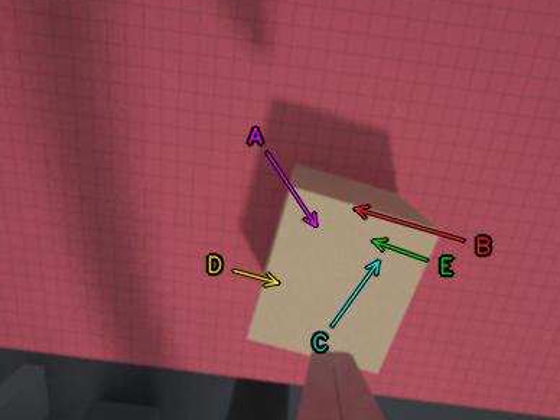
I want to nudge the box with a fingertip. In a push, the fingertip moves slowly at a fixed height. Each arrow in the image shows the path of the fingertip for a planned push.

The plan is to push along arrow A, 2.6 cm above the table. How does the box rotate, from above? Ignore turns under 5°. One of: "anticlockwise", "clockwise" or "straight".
clockwise
